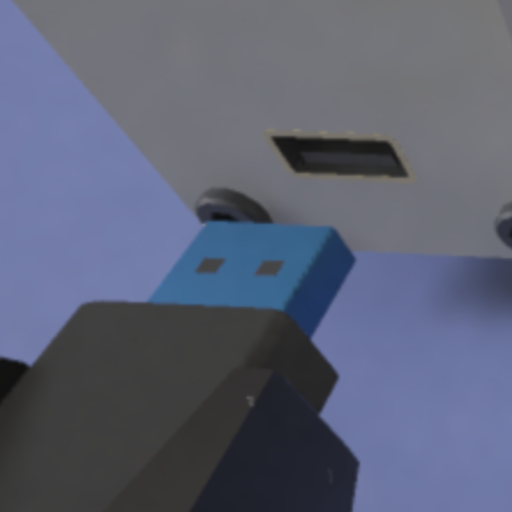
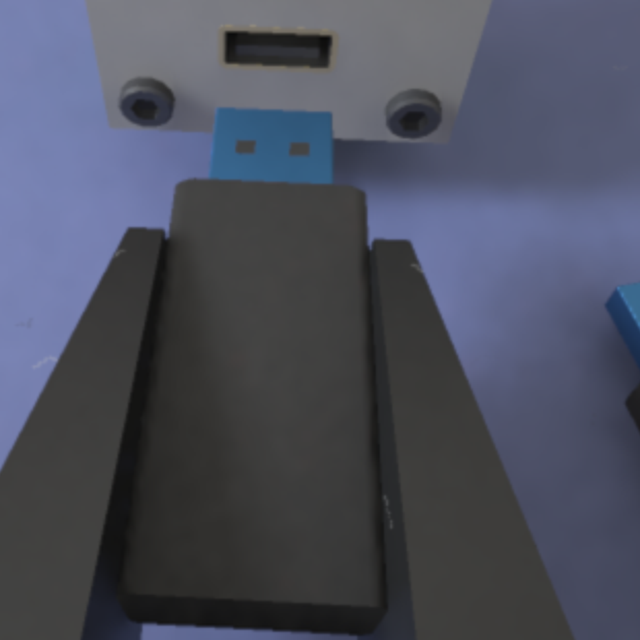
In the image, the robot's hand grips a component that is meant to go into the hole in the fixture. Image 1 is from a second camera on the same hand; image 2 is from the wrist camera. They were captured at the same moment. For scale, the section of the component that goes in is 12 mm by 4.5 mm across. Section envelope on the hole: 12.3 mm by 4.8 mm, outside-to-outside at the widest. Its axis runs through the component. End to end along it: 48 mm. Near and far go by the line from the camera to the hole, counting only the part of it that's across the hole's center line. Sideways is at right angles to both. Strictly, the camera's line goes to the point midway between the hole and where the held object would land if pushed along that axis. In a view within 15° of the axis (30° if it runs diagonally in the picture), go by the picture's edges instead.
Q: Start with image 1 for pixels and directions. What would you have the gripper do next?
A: It's lined up and straight, so slide it straight in.
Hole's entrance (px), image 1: [341, 156]
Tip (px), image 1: [284, 239]
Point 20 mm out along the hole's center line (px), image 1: [244, 303]
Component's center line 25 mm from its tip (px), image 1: [132, 470]
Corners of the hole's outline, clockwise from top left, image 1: [268, 135], [389, 140], [410, 177], [294, 172]
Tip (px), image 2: [273, 123]
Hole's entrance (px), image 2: [277, 49]
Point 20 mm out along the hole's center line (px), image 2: [271, 180]
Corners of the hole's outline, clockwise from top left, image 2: [223, 30], [333, 34], [329, 68], [224, 63]
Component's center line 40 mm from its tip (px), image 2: [256, 505]
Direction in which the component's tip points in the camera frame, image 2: [0.05, -0.80, 0.59]
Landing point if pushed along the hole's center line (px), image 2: [277, 48]
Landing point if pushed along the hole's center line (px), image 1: [340, 155]
